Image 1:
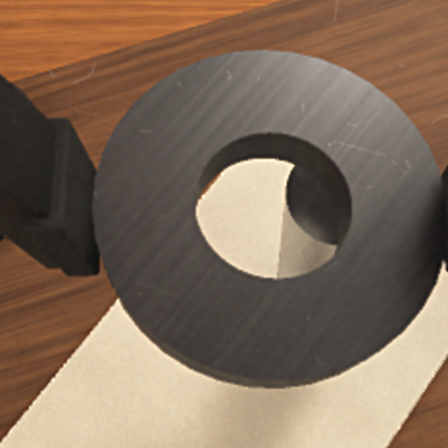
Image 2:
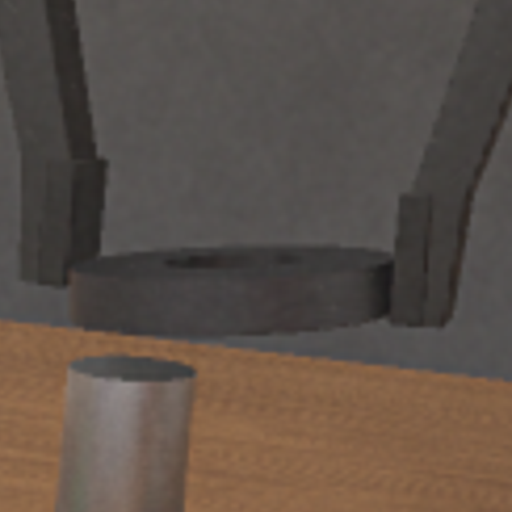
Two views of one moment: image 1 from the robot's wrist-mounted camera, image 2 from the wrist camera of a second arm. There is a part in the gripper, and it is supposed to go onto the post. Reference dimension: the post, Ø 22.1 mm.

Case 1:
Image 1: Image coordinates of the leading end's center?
(267, 224)

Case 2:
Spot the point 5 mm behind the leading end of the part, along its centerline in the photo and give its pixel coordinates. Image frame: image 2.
(235, 284)

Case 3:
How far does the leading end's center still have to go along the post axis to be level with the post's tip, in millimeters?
9.7 mm

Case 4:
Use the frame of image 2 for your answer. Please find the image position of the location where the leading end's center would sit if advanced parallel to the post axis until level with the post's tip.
(231, 367)

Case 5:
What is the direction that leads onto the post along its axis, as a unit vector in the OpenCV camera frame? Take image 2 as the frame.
[-0.08, 1.00, -0.05]

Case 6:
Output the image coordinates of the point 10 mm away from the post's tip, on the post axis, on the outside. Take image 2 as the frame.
(137, 310)

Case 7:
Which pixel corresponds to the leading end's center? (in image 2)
(235, 312)

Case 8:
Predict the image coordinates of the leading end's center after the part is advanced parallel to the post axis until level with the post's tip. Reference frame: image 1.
(266, 243)

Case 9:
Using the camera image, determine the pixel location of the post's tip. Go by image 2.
(132, 368)

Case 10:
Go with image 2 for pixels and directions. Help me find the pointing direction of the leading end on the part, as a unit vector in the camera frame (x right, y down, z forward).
[0.02, 1.00, -0.07]

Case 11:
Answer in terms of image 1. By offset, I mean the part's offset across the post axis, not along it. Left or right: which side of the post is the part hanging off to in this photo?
left

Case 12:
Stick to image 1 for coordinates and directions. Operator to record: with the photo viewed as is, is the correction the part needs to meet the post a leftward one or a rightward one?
Rightward

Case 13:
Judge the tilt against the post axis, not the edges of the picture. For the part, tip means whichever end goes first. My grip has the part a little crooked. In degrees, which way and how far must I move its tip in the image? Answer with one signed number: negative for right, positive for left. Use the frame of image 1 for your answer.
-6°

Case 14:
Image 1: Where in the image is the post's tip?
(342, 193)

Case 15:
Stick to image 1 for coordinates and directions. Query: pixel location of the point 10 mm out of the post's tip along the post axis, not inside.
(349, 169)

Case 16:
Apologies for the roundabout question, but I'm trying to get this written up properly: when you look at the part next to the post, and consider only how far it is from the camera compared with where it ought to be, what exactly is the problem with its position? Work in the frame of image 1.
It's too close to the camera

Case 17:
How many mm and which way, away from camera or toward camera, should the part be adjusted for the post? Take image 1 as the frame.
13.1 mm away from the camera.

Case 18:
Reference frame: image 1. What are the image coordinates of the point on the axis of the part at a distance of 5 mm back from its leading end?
(271, 213)

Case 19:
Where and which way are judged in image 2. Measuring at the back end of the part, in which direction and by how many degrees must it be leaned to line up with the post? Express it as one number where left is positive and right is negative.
-6°

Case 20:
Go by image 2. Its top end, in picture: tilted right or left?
left
